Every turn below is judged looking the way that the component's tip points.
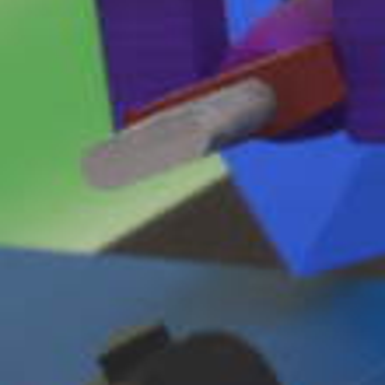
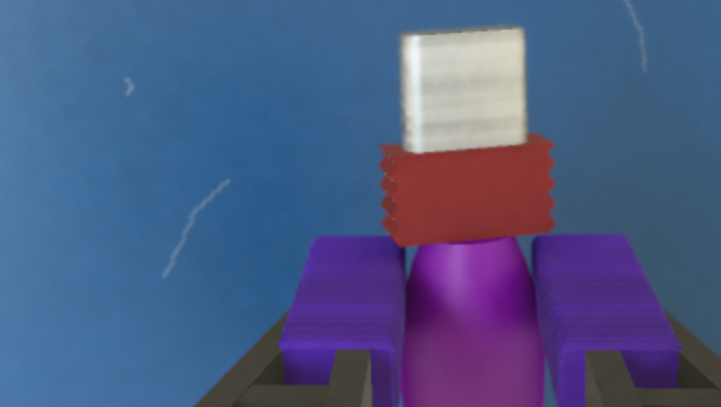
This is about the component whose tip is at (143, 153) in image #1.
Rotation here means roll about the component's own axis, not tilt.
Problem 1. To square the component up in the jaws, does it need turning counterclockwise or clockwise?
Counterclockwise
